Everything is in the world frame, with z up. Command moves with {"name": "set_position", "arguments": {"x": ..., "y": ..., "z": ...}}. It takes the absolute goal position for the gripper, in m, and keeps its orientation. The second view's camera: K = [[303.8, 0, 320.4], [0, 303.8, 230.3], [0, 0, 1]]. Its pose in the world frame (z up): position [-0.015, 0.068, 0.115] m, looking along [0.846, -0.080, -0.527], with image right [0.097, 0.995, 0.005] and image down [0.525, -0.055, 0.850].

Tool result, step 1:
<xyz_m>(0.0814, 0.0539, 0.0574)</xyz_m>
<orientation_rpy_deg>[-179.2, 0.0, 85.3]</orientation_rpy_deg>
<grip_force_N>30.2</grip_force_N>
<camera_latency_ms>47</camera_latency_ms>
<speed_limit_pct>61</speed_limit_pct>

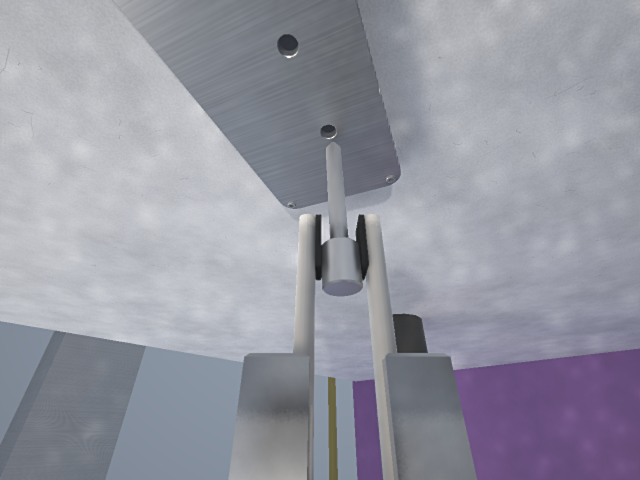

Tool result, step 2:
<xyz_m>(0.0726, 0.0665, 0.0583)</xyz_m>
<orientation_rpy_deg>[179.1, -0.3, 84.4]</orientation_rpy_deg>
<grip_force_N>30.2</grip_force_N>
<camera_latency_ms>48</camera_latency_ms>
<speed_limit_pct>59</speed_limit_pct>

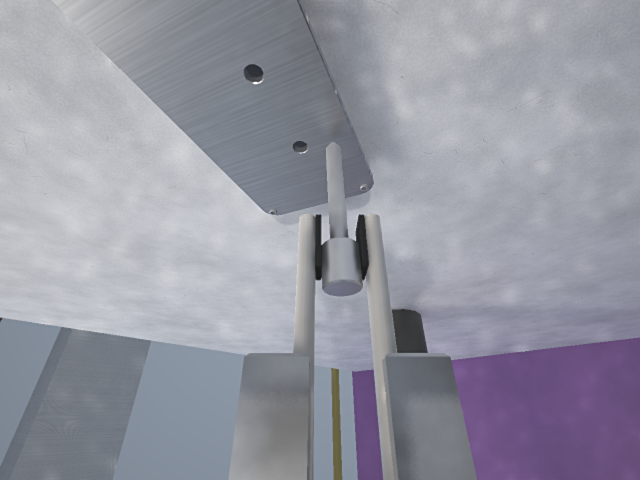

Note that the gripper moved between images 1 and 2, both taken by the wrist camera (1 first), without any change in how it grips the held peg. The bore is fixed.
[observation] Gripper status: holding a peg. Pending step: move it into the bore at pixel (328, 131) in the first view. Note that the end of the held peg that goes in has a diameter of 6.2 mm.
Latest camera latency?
48 ms

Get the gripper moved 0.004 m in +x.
{"name": "set_position", "arguments": {"x": 0.0766, "y": 0.0665, "z": 0.0583}}

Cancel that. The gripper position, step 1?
(0.0814, 0.0539, 0.0574)

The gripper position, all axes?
(0.0726, 0.0665, 0.0583)
